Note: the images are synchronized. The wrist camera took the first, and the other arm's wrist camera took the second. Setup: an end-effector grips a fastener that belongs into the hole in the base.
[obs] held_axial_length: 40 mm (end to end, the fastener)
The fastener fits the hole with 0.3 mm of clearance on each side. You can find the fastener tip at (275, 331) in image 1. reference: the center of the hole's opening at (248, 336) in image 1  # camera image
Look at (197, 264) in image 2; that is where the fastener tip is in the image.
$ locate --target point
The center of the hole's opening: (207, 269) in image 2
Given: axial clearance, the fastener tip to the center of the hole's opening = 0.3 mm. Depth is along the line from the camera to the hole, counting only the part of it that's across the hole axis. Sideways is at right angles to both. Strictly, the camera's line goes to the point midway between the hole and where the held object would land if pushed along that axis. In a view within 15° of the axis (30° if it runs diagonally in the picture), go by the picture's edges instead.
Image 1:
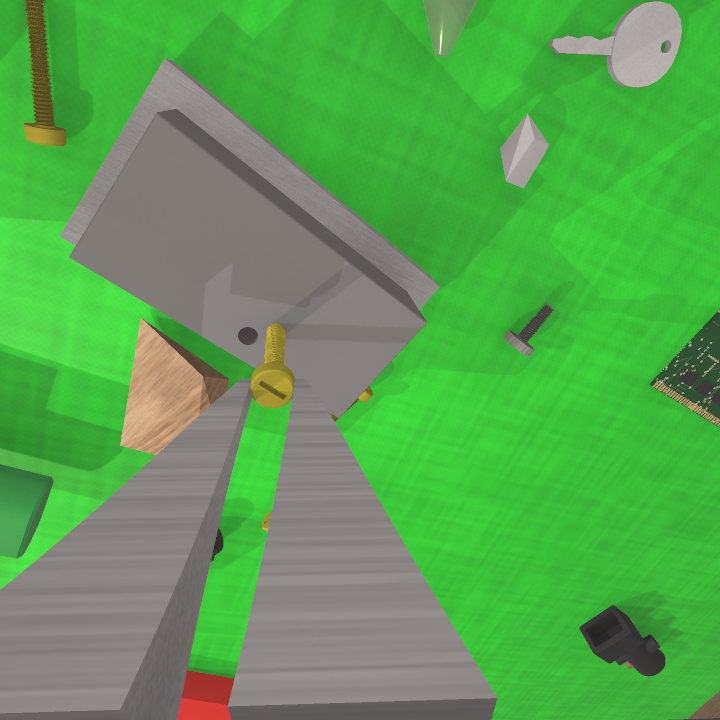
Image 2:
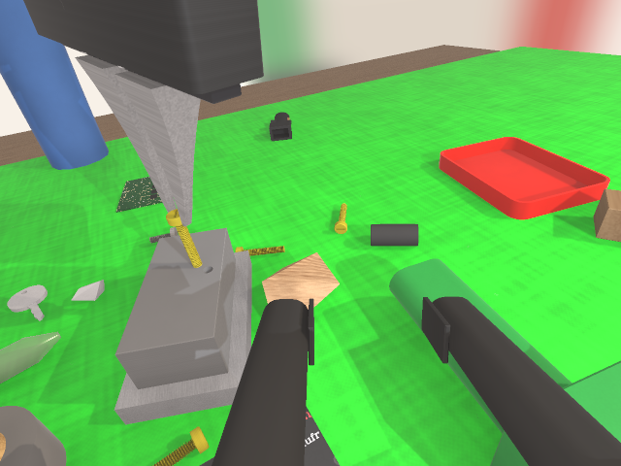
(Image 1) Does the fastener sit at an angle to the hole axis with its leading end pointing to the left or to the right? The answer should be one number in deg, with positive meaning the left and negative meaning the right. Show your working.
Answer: Leading end at (275, 331)
30 mm back along its center line: (273, 372)
If it were straight, that would be at (276, 377)
The difference has a component of 2.9 px to the left
At about 3.69 px/mm, that's 2.9 / 3.69 = 0.8 mm
Its rear end leans asin(0.8 / 30) = 2° that way, so its leading end points to the right
Answer: -2

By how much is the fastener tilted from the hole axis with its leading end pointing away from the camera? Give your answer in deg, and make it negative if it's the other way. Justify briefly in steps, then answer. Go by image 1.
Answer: Leading end at (275, 331)
30 mm back along its center line: (273, 372)
If it were straight, that would be at (276, 377)
The difference has a component of 4.6 px nearer to the camera
At about 3.15 px/mm, that's 4.6 / 3.15 = 1.5 mm
Its rear end leans asin(1.5 / 30) = 3° that way, so its leading end points further from the camera
Answer: 3

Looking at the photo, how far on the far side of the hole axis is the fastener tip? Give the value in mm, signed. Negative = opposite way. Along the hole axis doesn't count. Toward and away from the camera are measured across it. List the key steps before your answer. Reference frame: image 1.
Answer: Image 1: leading end at (275, 331), hole at (248, 336)
Image 2: leading end at (197, 264), hole at (207, 269)
Let g be the gap along the axis, d the offset away from image 1's camera, and s the offset to the right in image 1
s ≈ 8.9 mm
In image 1 it looks -2.6 mm out along the axis: 0.44 g + 0.9 d - 0.06 s = -2.6
In image 2 it looks 5.0 mm out along the axis: 0.81 g + 0.15 d + 0.57 s = 5.0
Solving: g = 0.4 mm, d = -2.5 mm
Answer: -2.5

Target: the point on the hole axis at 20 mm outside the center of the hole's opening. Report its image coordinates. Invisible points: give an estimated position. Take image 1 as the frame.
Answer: (244, 365)

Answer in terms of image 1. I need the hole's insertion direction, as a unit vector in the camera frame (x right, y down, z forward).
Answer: [-0.15, -0.48, 0.87]

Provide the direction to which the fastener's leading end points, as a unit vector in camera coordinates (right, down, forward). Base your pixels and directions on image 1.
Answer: [-0.13, -0.43, 0.89]

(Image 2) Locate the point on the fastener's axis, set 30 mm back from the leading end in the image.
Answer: (181, 227)

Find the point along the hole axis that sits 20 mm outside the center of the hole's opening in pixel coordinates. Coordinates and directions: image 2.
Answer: (198, 244)

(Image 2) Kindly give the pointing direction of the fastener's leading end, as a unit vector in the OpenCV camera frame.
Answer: [0.12, 0.78, 0.61]

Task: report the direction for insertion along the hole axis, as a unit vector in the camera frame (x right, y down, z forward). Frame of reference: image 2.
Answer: [0.10, 0.82, 0.57]

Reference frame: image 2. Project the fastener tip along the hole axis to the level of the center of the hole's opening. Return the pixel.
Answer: (197, 265)

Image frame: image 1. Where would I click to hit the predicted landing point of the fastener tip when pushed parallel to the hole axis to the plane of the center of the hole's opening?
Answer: (275, 330)
